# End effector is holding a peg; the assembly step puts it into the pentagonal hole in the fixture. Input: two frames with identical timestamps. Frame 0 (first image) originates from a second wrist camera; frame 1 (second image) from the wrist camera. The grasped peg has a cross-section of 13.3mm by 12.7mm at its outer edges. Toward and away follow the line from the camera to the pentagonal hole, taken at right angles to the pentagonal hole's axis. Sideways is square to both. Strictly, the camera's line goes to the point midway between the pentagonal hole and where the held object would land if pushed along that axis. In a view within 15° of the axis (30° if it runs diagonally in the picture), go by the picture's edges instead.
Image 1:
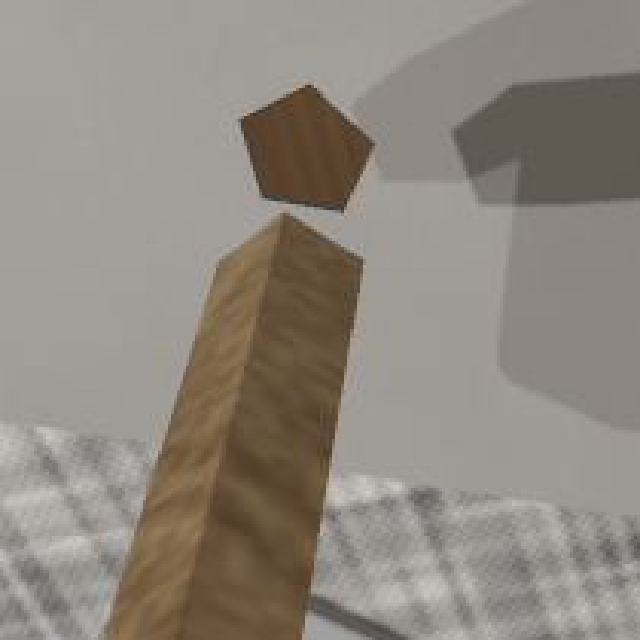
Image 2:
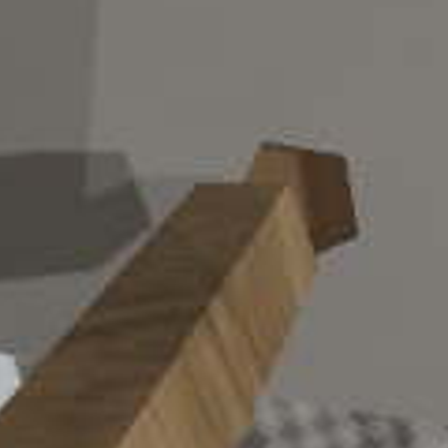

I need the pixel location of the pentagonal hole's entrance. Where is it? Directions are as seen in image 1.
[306, 152]
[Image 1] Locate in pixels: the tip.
[294, 282]
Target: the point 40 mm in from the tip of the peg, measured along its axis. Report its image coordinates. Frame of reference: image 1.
[233, 547]
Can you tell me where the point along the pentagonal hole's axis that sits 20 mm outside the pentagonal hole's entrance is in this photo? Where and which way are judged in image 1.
[274, 245]
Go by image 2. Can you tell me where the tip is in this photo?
[246, 243]
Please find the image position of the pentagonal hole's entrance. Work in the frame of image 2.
[296, 203]
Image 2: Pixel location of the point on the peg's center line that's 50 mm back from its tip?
[117, 441]
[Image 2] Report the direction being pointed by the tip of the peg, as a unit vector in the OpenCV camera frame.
[0.03, -0.35, 0.94]
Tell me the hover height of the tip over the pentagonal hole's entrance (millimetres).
24.0 mm
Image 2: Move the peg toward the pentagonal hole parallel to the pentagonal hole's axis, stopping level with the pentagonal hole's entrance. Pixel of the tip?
[273, 187]
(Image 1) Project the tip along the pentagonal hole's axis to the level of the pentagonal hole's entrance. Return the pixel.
[329, 168]
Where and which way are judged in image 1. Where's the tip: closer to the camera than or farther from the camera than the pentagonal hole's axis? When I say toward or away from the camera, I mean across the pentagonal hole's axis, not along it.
farther
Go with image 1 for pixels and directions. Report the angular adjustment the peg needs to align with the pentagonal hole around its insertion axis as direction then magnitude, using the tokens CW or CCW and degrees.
CW 10
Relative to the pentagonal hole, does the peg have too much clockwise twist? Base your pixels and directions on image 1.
No.
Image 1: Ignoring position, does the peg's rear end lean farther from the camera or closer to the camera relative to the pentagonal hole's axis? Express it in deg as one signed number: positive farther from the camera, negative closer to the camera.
-1
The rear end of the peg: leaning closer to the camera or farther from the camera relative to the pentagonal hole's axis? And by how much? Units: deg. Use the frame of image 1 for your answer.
closer, 1 degree
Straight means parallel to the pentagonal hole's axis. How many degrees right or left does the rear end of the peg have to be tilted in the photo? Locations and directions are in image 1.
2° left.
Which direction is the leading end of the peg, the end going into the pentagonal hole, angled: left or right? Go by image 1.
left
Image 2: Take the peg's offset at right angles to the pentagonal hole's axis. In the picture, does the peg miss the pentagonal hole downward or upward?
It misses upward in the picture.
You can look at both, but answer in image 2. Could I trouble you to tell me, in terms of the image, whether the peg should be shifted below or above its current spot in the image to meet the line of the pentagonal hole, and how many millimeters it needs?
Below, 1.7 mm
